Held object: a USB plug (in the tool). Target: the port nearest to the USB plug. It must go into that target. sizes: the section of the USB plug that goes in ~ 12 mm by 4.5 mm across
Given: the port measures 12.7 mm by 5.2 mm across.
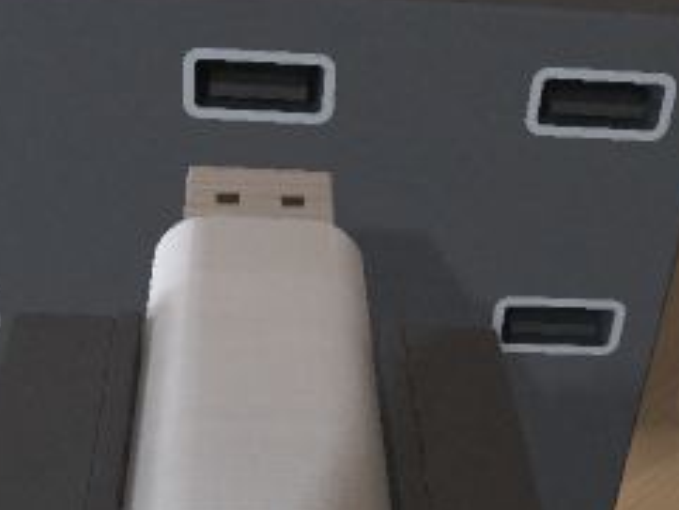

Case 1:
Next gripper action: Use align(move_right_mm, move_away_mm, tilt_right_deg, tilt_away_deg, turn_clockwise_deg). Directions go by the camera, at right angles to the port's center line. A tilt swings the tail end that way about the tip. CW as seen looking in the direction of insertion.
align(0.0, 0.0, 0, 0, 0)

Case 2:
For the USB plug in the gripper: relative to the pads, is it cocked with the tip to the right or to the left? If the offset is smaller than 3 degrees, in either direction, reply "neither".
neither

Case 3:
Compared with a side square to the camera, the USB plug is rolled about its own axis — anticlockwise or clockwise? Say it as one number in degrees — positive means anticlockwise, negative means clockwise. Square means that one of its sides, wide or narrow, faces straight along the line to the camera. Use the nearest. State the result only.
-2

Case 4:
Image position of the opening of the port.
(259, 86)

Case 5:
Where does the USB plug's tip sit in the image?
(259, 191)

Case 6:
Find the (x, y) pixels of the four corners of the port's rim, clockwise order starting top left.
(194, 57), (325, 65), (322, 114), (193, 107)

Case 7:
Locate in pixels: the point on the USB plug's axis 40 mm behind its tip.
(258, 499)

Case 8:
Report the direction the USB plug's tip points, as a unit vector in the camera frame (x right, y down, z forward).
[-0.07, -0.58, 0.81]

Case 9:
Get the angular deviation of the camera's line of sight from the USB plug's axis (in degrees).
28 degrees

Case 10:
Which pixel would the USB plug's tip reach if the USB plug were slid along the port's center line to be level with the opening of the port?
(259, 86)

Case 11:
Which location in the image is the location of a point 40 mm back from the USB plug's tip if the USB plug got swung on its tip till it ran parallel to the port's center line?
(259, 499)
